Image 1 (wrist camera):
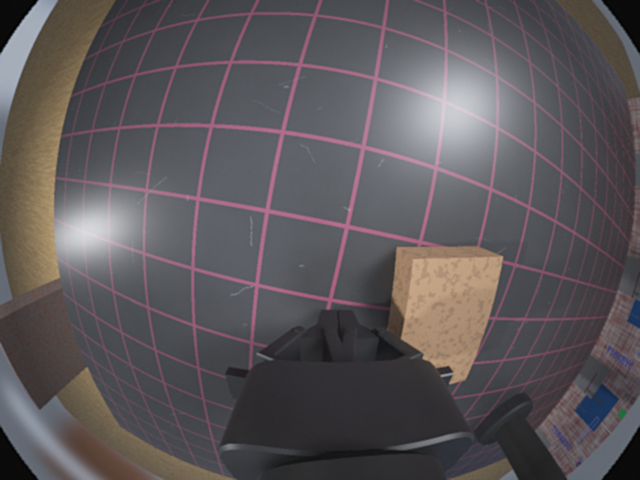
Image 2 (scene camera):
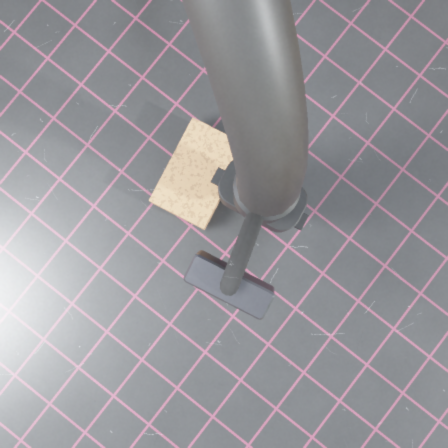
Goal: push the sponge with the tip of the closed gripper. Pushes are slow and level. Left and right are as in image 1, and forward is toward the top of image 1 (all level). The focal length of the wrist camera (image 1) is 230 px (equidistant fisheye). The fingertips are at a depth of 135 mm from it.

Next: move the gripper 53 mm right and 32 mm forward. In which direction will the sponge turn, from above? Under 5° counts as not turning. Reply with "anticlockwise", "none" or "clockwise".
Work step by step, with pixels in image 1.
The push goes from [336, 321] to [424, 271].
In image 1, it goes mostly right.
The center of mass is at [438, 323]. Projected to the push's height, it's at [433, 316].
The push's line passes above the center of mass.
Pushing right, above the center of mass, turns it clockwise.
Answer: clockwise

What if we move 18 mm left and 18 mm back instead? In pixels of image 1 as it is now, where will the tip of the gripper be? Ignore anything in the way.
[307, 343]

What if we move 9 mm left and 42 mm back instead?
[321, 370]

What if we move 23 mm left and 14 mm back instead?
[299, 338]

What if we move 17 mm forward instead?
[337, 296]

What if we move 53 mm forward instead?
[338, 235]
